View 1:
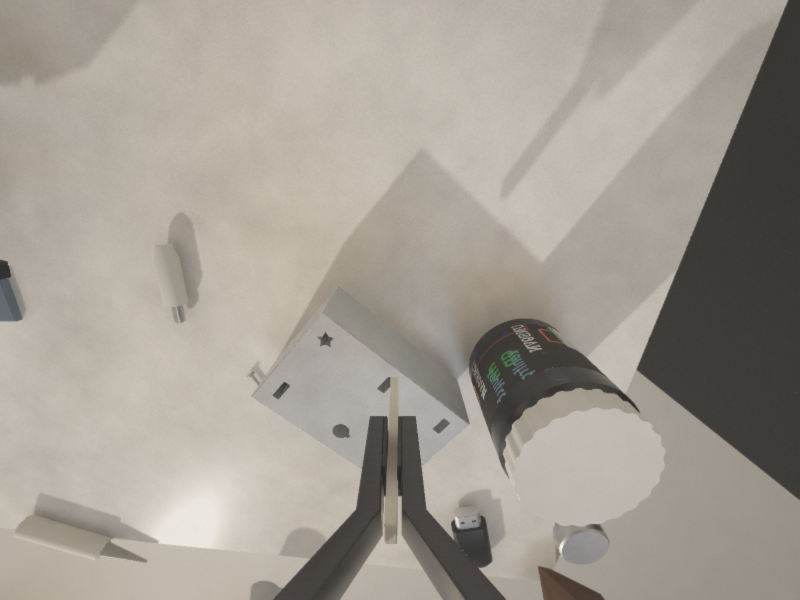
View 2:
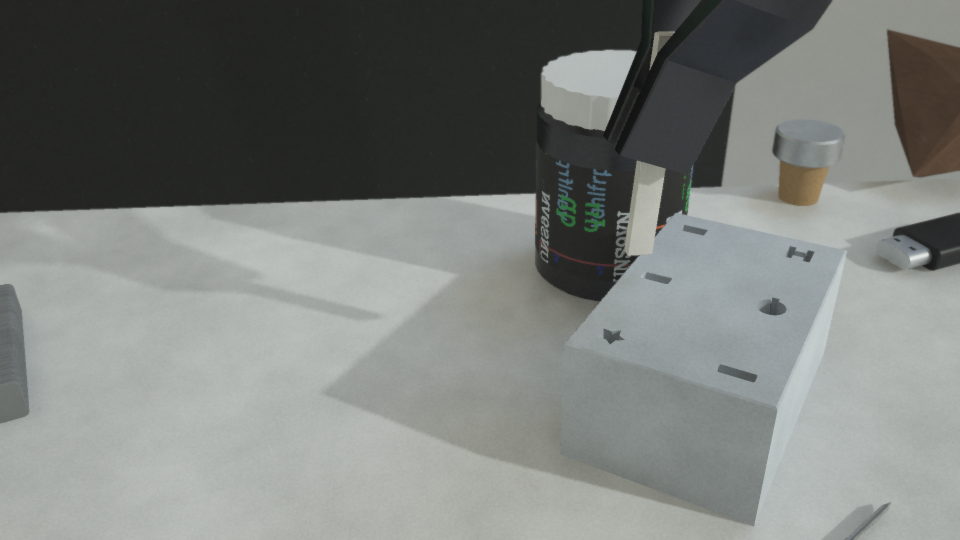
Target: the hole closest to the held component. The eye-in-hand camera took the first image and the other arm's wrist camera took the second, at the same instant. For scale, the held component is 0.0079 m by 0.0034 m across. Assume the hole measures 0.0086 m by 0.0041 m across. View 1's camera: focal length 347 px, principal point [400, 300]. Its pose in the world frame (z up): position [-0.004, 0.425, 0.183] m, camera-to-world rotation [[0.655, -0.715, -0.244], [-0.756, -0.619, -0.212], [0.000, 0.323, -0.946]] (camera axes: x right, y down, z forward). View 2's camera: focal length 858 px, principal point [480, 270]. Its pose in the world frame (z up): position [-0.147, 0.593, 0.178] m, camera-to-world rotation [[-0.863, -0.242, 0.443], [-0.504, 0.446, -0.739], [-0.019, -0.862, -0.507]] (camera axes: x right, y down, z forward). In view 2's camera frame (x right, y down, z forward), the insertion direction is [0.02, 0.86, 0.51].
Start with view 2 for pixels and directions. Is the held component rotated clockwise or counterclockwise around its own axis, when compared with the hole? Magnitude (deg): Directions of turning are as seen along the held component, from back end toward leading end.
counterclockwise, 41°
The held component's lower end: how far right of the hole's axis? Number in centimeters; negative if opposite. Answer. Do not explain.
-0.63
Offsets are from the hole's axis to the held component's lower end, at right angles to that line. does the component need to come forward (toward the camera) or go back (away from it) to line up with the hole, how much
forward, 1.9 mm
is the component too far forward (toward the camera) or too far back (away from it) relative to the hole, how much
too far back, 1.9 mm
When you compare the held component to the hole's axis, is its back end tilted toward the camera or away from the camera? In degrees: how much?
away, 1°
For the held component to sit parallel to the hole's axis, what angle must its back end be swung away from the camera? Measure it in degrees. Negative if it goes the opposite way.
-1
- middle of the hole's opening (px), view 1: [386, 385]
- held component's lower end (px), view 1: [394, 384]
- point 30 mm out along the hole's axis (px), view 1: [383, 427]
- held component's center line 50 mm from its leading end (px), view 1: [392, 479]
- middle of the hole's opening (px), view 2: [656, 277]
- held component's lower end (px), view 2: [637, 253]
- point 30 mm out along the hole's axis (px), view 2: [665, 189]
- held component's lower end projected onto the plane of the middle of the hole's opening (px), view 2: [636, 272]
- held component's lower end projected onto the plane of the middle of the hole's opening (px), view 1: [394, 375]
